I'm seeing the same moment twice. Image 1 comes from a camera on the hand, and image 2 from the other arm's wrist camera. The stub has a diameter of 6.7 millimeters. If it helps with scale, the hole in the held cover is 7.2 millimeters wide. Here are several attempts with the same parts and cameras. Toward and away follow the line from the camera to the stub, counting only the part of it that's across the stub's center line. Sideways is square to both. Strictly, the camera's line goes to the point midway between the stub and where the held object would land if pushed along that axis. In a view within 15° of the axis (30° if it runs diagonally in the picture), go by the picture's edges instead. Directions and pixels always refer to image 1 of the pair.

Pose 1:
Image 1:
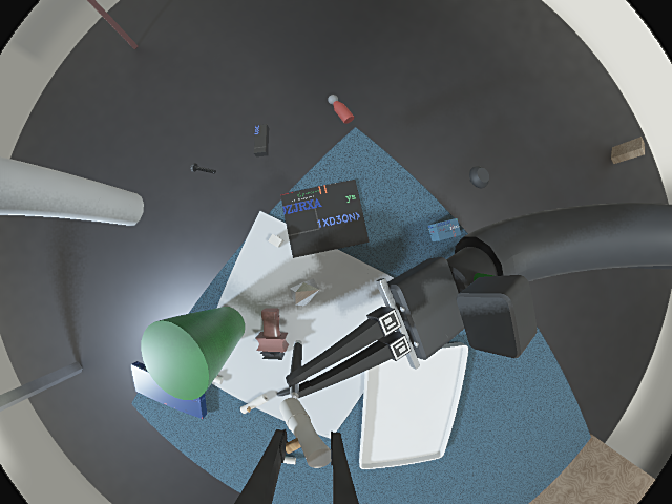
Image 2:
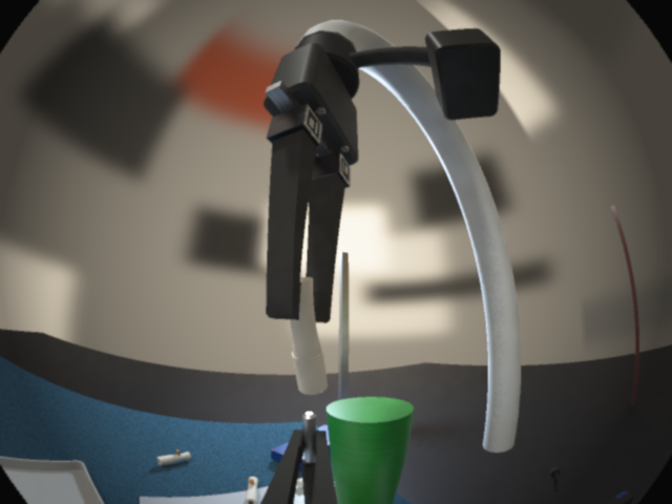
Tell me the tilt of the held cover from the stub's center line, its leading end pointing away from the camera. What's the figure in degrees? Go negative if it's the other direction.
4
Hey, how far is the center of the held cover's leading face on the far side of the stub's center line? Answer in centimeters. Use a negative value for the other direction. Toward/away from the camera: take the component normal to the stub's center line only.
-0.13
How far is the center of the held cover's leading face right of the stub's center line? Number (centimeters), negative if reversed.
-0.19
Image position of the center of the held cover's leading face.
[290, 406]

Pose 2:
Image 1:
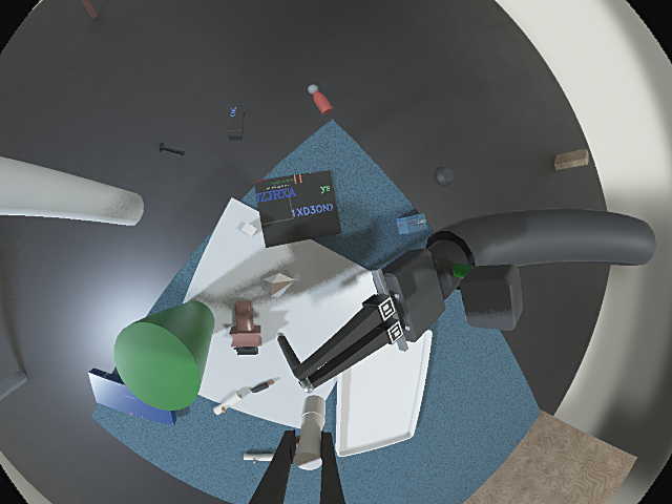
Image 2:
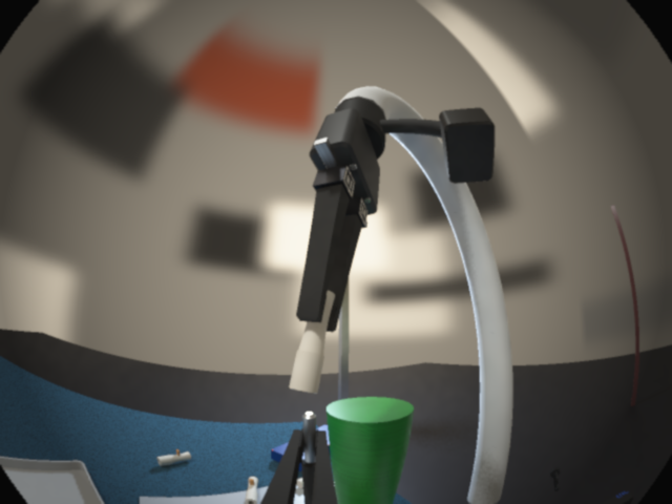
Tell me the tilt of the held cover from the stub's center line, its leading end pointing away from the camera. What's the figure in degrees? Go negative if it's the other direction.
10
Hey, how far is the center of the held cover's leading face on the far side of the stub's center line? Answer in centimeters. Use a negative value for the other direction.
0.30
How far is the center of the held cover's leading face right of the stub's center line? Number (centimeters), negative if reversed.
-0.16
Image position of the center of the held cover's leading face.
[314, 403]

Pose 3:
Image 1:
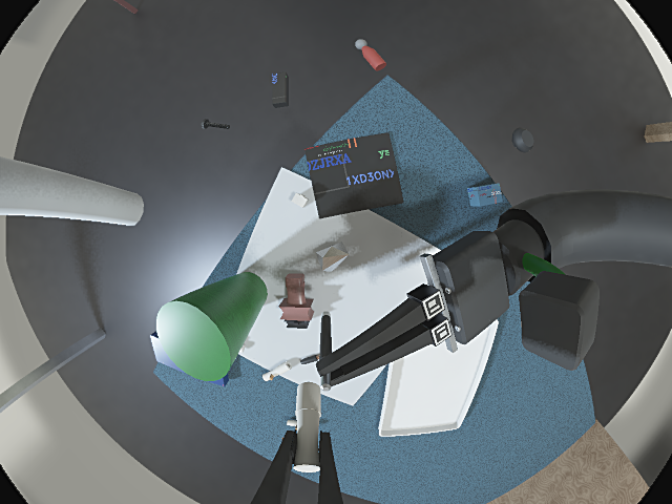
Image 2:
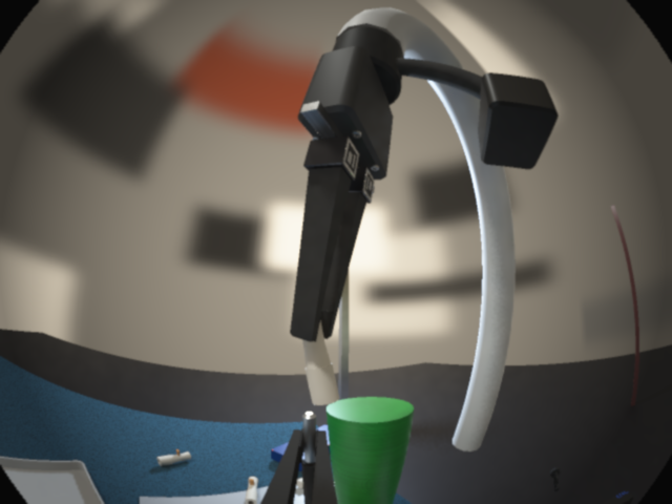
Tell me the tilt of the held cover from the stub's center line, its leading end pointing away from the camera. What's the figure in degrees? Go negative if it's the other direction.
-12
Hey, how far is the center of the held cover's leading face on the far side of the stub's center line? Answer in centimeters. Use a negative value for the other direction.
-0.37
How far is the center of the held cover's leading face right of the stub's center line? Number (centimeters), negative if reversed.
-1.06
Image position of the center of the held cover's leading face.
[309, 388]
